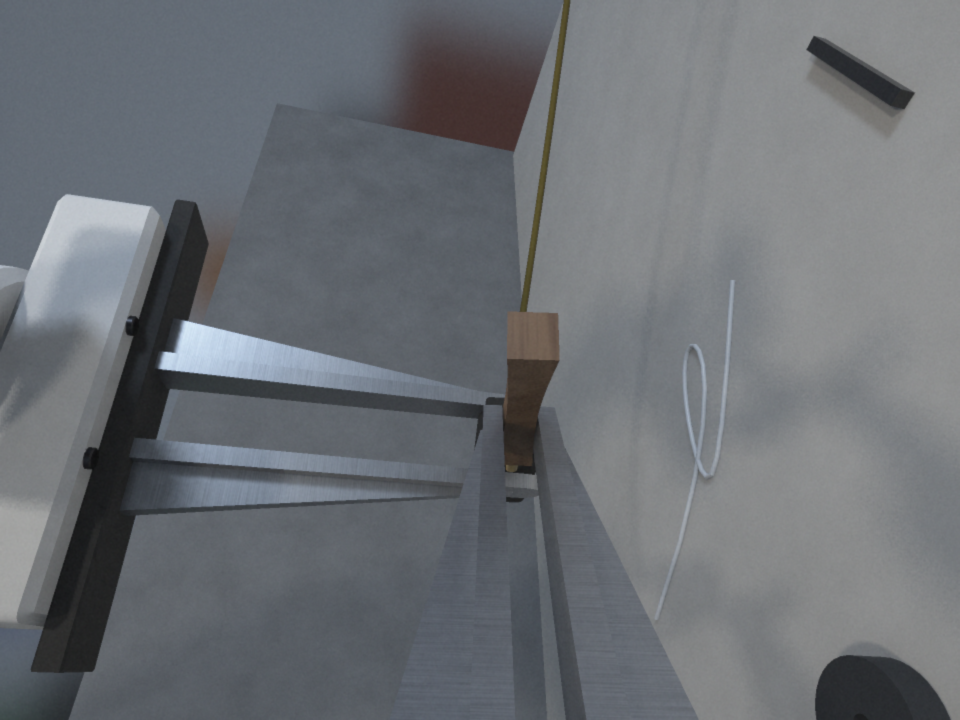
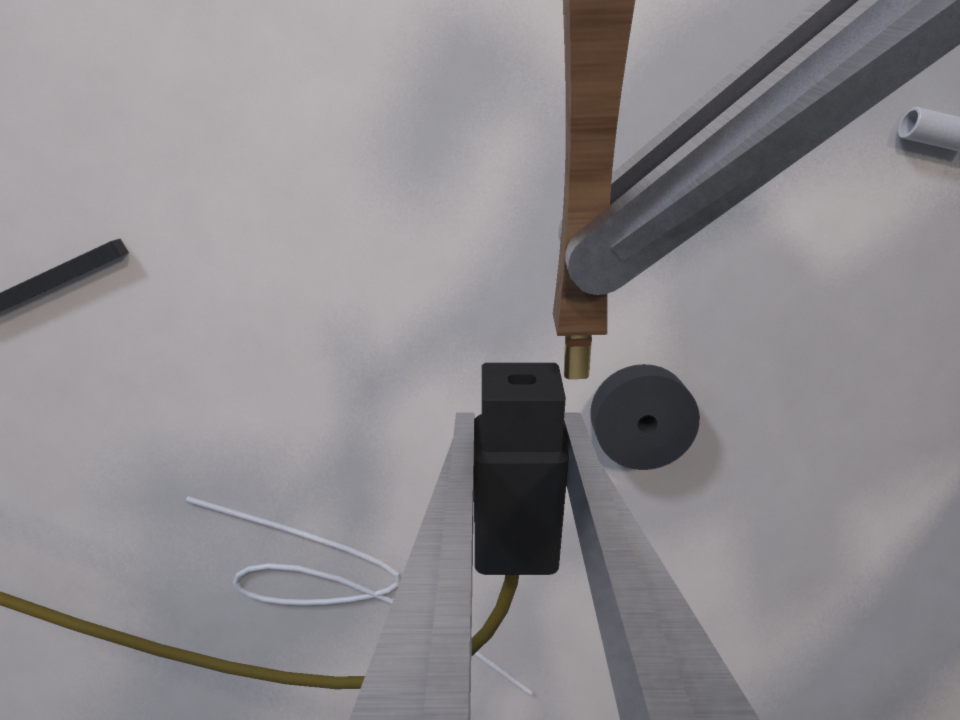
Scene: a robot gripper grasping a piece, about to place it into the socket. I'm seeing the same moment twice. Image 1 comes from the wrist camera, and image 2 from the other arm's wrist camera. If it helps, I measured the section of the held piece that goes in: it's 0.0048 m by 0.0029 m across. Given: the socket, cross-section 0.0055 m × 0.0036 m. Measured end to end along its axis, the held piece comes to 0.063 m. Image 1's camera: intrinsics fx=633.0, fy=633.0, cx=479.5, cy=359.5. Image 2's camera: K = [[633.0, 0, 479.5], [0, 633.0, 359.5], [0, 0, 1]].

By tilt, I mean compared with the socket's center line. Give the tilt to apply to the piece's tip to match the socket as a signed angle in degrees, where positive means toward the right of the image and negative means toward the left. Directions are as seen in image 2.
-1.6°
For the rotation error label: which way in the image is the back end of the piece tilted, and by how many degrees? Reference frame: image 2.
Left, 1.6°
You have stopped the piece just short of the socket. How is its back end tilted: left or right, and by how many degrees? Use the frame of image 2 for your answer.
Left, 1.6°
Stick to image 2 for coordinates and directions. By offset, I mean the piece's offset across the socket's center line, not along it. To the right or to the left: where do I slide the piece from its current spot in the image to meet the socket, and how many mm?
To the left, 10.2 mm
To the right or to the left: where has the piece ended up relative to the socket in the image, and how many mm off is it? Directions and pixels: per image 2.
To the right, 10.2 mm
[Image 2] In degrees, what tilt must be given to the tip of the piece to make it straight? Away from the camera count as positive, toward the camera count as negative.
-2.2°
